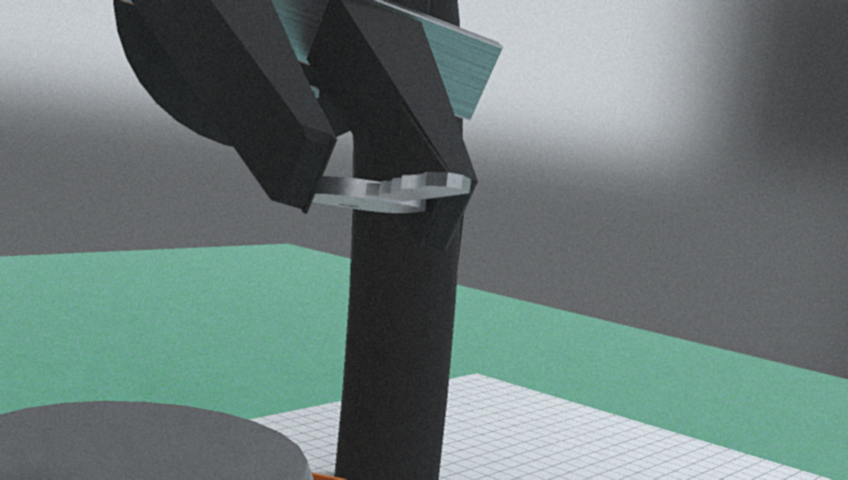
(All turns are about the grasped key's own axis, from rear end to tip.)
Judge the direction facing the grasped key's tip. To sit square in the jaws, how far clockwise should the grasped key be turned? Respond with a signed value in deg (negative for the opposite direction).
8

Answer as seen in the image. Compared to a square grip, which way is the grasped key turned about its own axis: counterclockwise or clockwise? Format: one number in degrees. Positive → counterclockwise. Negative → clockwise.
8

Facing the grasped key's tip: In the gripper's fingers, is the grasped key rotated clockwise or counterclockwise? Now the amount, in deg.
8 degrees counterclockwise

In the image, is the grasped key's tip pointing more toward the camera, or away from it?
toward
